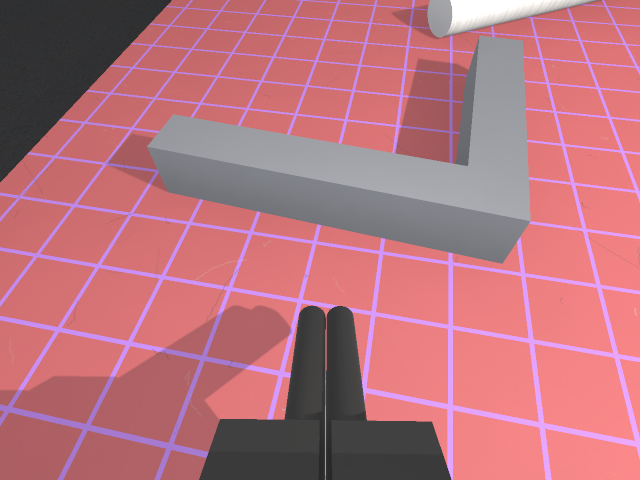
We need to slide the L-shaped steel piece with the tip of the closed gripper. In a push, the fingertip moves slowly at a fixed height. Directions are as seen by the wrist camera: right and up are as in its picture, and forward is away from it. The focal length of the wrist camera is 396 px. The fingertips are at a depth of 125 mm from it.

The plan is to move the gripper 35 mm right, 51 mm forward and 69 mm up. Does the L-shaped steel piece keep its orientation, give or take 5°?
Yes.

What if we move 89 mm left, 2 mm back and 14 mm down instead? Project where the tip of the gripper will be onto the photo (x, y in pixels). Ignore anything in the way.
[40, 365]
